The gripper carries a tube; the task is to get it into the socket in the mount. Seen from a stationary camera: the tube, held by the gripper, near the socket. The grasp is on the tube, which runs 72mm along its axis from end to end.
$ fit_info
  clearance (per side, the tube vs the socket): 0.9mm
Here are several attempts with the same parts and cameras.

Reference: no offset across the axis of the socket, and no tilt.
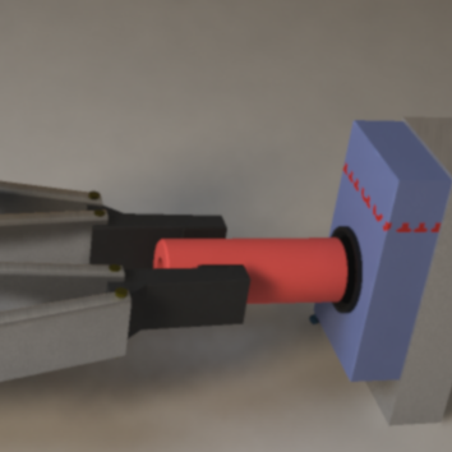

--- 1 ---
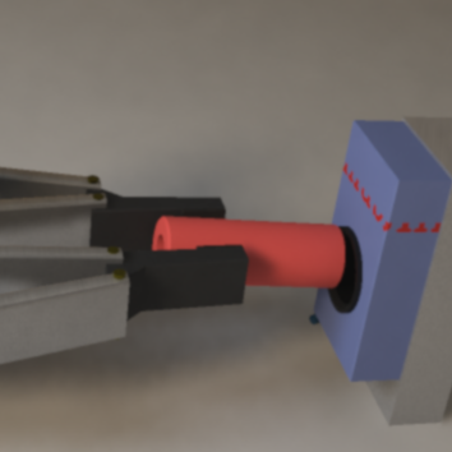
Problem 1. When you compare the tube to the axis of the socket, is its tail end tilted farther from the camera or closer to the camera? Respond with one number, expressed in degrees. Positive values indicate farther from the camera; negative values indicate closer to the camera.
-2.1
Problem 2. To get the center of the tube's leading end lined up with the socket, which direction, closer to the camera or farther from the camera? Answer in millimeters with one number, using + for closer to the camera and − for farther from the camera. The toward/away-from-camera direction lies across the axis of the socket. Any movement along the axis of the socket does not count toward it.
3.6
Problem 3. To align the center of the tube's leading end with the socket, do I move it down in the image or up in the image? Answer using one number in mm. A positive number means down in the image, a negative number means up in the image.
5.5
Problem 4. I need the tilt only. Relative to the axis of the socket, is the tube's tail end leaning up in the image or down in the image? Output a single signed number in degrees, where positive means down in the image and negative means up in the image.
-2.7
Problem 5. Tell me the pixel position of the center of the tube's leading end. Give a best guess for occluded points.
[332, 256]

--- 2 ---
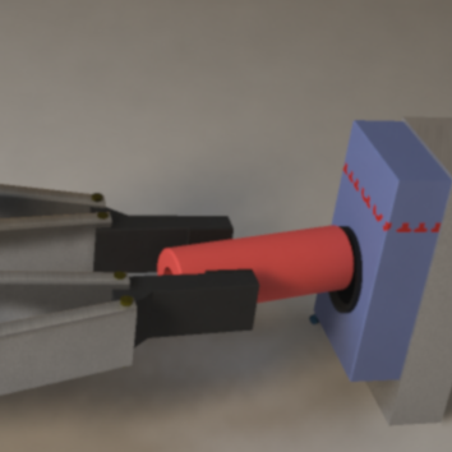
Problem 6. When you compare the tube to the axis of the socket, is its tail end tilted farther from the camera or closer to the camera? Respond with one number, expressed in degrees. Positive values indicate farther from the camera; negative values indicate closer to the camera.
-7.7
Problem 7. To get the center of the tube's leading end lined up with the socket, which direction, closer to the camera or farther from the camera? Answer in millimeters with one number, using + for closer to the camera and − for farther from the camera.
-3.7
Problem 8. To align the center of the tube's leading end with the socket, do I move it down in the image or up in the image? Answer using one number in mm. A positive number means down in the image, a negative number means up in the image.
5.1
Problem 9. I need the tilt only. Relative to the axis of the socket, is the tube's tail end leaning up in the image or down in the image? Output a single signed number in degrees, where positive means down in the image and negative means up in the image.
7.1
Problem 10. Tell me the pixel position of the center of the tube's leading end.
[336, 257]

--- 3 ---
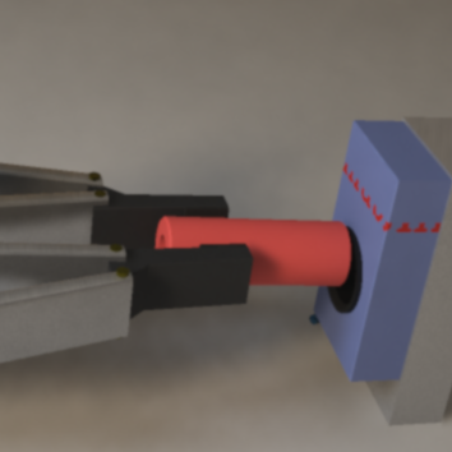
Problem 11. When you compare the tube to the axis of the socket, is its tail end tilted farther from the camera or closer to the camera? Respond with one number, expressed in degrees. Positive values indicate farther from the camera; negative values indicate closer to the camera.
-0.4
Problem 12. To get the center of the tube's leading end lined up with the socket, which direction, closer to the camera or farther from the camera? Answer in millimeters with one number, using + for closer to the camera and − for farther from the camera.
-4.3
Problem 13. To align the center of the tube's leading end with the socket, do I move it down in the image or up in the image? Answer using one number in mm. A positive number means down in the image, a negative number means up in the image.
6.5
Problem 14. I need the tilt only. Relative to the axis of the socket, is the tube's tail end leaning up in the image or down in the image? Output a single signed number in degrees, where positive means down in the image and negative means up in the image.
-1.6
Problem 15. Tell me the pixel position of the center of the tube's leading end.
[338, 253]

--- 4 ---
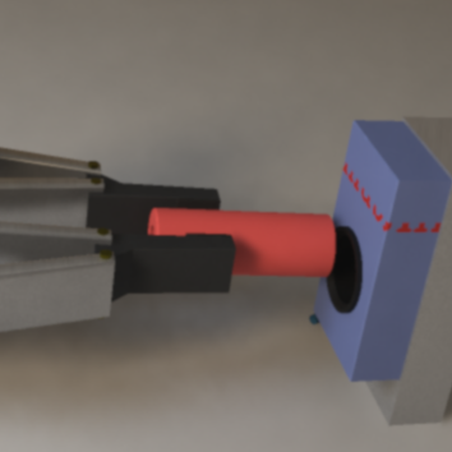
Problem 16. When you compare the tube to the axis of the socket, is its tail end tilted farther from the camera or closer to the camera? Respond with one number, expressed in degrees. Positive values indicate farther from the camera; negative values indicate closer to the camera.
3.5
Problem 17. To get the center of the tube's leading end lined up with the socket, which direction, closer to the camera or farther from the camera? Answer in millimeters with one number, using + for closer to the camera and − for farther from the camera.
8.7
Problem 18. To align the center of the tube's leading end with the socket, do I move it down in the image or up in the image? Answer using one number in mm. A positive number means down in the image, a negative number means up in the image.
9.9
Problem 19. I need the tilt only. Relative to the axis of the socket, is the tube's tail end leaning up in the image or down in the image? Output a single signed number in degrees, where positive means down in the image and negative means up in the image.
-2.2
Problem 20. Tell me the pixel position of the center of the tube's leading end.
[325, 245]

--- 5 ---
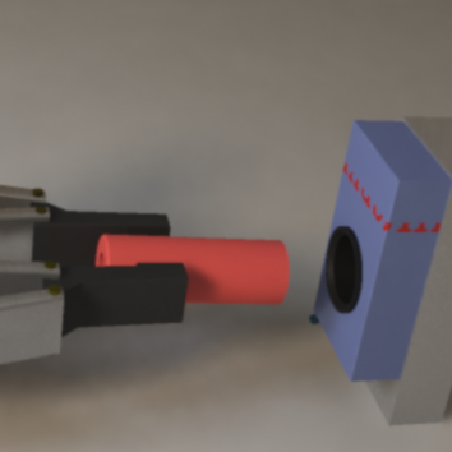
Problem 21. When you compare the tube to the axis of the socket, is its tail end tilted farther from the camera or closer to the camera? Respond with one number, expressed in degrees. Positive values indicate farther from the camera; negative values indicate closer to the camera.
-1.0
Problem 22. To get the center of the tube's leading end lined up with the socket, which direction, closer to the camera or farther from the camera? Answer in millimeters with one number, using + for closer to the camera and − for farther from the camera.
5.8
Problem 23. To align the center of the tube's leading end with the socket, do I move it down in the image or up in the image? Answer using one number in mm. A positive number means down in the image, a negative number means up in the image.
-0.7
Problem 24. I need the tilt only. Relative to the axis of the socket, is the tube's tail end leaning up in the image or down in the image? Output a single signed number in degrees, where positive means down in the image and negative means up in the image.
-2.2
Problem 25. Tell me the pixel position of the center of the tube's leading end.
[278, 272]

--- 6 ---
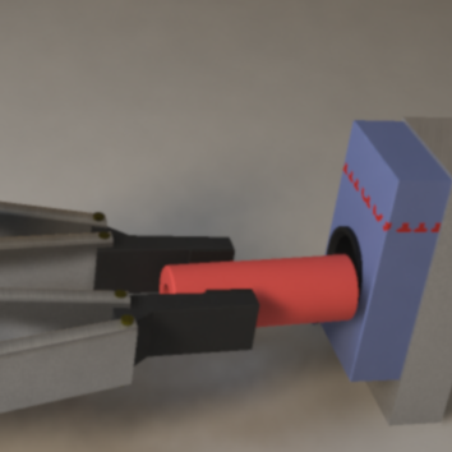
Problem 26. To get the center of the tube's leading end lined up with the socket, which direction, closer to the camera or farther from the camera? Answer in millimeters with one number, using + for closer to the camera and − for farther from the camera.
-10.6
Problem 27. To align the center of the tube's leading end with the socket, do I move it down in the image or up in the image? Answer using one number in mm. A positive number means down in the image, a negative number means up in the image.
-7.0
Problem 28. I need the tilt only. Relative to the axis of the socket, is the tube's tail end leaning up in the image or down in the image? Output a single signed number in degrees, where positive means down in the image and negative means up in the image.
2.6
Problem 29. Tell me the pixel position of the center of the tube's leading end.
[345, 287]
